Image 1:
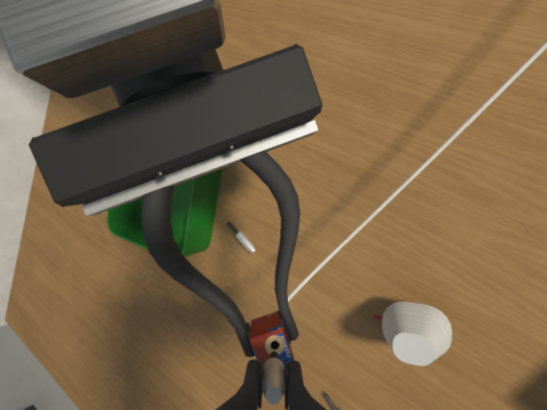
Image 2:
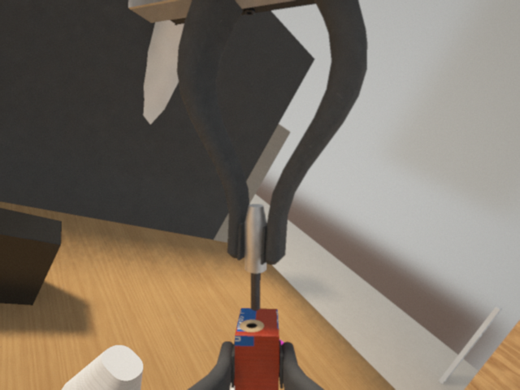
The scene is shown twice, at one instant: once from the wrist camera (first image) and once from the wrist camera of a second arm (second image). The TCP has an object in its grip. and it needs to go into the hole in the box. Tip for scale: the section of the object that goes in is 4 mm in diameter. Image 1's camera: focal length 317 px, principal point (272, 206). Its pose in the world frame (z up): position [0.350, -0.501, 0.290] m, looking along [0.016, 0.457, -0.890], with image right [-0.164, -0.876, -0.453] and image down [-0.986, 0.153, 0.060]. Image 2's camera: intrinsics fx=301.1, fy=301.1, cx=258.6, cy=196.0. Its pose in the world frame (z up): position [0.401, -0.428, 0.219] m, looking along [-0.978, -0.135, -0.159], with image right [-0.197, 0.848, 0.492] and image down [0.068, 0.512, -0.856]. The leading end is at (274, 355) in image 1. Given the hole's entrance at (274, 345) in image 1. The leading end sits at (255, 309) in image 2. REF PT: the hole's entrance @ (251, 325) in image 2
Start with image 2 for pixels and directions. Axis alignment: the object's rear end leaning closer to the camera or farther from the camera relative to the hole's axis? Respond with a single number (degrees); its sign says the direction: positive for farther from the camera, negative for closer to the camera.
-7.9

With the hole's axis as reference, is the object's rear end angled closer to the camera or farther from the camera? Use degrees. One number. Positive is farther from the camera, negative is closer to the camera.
-7.9

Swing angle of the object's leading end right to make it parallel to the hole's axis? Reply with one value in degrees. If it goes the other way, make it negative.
0.0

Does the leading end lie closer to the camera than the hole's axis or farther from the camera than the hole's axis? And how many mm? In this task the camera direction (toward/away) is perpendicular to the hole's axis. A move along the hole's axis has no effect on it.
1.8 mm farther

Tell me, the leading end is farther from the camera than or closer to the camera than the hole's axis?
farther
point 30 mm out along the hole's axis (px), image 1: (278, 376)
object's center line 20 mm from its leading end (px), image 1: (273, 370)
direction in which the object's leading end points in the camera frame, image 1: [0.01, 0.15, 0.99]
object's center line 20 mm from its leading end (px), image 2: (255, 263)
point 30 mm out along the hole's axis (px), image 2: (252, 253)
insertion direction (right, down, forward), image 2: [-0.01, 1.00, 0.07]
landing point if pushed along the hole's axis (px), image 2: (255, 323)
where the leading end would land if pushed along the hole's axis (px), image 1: (273, 349)
